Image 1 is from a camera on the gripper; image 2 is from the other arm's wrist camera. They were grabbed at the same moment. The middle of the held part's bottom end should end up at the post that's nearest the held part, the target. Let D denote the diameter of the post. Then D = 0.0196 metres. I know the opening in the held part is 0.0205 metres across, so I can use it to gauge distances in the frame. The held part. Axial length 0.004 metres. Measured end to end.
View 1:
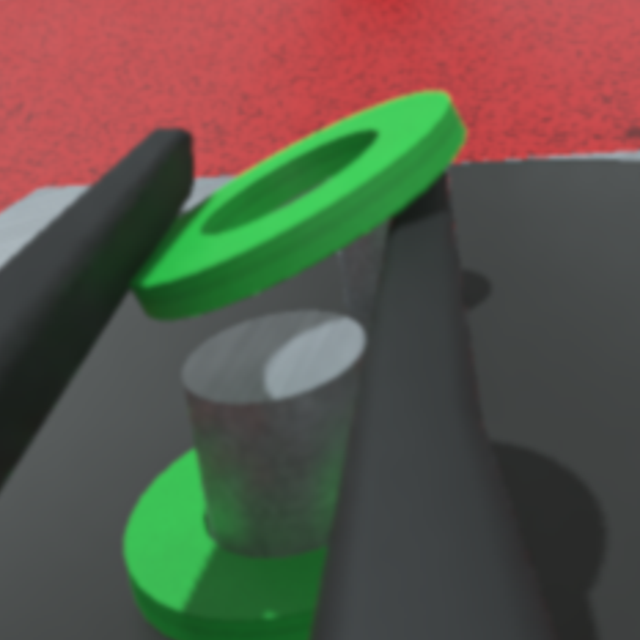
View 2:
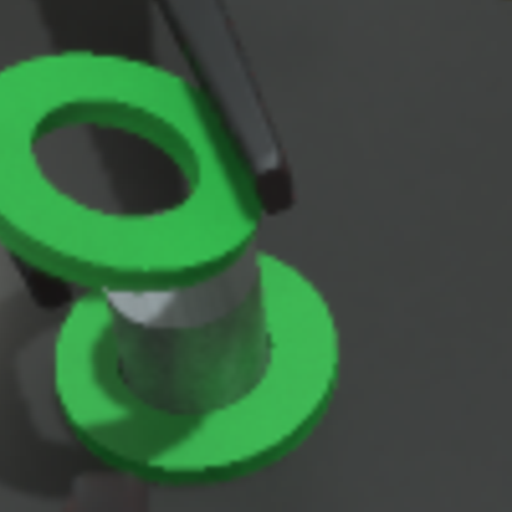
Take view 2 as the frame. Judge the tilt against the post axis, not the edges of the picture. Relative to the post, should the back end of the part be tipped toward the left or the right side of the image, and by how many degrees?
Toward the left side, 21 degrees
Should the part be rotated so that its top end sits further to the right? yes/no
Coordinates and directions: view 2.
no
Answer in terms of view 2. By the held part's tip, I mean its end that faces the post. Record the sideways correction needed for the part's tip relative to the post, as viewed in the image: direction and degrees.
Right, 21°
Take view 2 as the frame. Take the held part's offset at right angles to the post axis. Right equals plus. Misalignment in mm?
-6.8 mm
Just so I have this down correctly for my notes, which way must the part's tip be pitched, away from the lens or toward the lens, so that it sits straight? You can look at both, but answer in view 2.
Away
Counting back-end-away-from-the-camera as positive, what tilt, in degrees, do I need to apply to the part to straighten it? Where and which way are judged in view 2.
-3 degrees
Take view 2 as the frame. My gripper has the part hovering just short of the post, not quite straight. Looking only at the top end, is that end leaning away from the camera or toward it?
Away from the camera.
